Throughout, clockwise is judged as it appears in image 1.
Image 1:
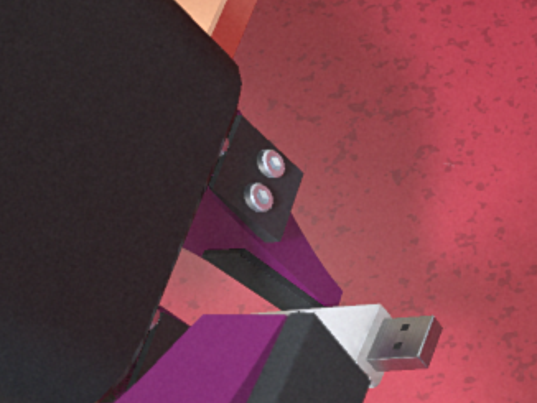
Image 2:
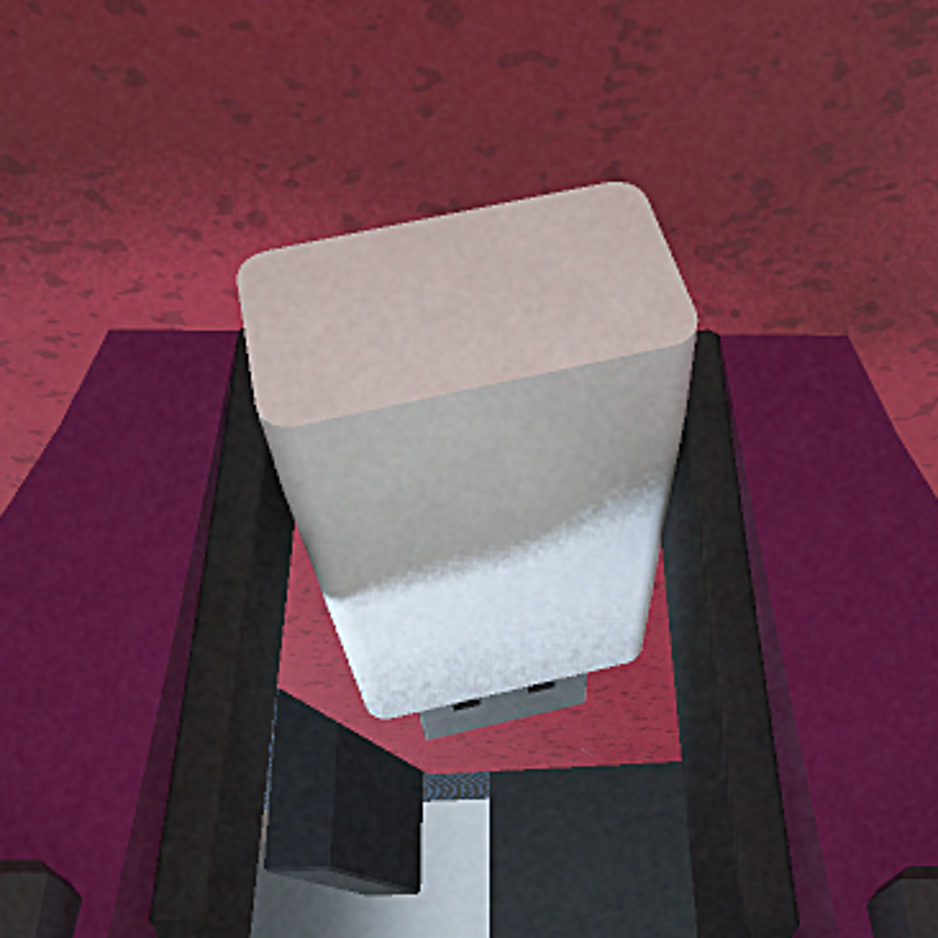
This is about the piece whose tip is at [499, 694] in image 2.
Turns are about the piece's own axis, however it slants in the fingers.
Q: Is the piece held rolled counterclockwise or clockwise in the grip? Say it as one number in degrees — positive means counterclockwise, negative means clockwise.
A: -13
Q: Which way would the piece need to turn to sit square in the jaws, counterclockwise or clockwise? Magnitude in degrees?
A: counterclockwise, 13°
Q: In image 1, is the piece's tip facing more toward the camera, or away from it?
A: toward
